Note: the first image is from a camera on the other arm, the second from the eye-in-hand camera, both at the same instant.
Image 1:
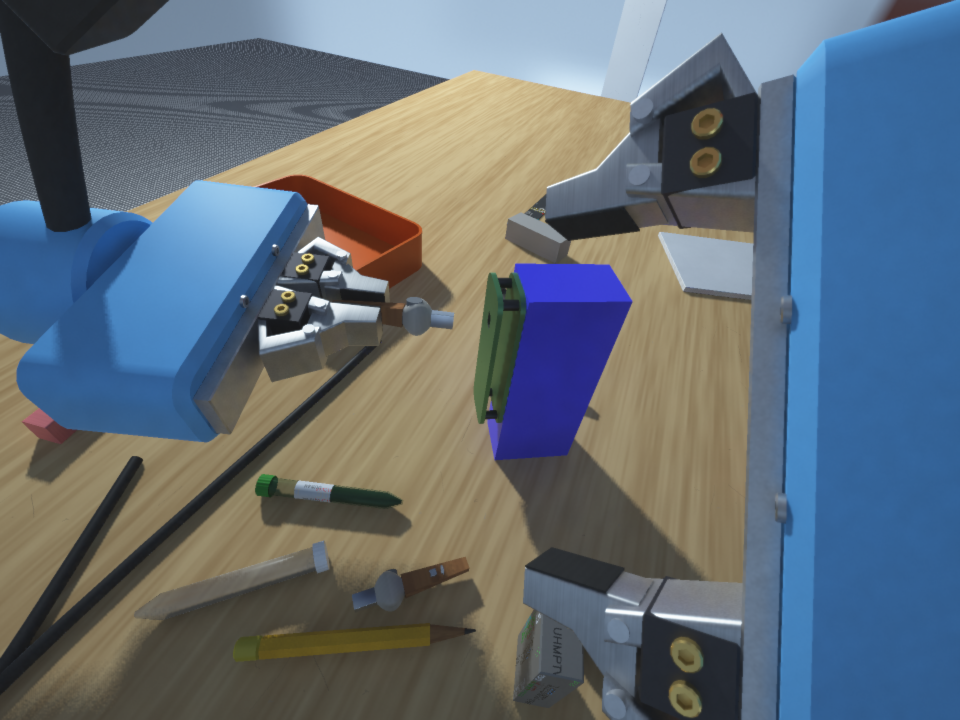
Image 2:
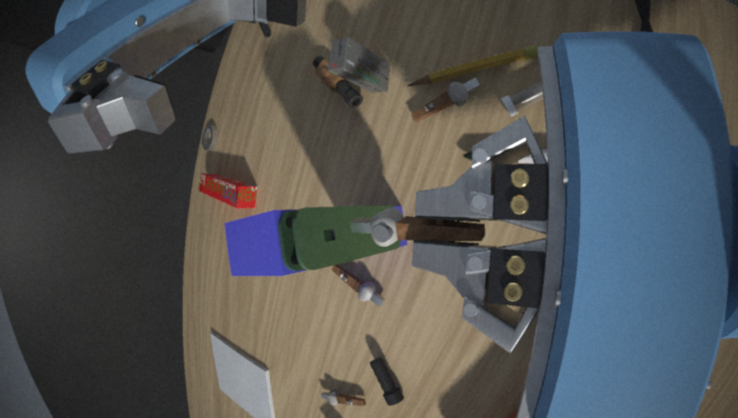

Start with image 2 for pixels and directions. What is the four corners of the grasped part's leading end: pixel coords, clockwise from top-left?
(349, 221), (358, 217), (360, 226), (351, 231)

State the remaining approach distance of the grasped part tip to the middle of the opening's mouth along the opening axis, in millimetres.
17.2 mm

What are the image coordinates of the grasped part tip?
(355, 224)

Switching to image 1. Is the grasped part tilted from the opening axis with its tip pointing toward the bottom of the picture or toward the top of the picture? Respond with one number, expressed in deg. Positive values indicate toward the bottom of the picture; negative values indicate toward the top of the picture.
+7.2

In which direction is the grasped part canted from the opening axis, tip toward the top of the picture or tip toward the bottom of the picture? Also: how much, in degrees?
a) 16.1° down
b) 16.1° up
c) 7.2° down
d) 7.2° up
c

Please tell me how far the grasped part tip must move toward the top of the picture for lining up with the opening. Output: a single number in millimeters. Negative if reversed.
+0.2

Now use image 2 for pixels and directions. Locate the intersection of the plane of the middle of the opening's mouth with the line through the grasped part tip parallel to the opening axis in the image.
(325, 229)

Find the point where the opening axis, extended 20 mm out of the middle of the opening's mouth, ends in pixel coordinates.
(364, 230)

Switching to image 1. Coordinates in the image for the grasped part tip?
(453, 321)

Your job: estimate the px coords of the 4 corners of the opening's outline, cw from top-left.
(489, 310), (490, 317), (488, 329), (487, 322)

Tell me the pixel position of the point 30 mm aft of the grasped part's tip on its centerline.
(387, 313)

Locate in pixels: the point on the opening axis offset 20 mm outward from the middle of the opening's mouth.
(446, 320)

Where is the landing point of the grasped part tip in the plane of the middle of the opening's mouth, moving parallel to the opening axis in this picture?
(490, 320)

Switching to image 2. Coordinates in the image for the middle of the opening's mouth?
(329, 235)

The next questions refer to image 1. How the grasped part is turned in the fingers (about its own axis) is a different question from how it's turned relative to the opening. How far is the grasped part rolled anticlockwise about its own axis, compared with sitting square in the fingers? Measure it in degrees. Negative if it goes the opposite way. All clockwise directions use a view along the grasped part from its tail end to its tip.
+20.1

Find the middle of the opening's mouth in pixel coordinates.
(488, 320)

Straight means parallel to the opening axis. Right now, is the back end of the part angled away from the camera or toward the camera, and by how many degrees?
Away from the camera, 8.0 degrees

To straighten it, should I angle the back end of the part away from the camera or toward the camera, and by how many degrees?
Toward the camera, 8.0 degrees

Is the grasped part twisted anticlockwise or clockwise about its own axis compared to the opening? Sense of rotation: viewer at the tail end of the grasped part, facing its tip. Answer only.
anticlockwise

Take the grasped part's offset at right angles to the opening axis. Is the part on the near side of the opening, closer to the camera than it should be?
Yes

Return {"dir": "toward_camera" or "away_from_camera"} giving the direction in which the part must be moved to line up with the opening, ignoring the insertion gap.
{"dir": "away_from_camera"}

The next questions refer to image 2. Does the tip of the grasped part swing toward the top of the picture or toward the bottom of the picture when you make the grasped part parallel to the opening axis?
down

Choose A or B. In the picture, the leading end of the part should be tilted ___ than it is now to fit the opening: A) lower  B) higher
A

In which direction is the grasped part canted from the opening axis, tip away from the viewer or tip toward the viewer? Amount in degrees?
away, 0.8°
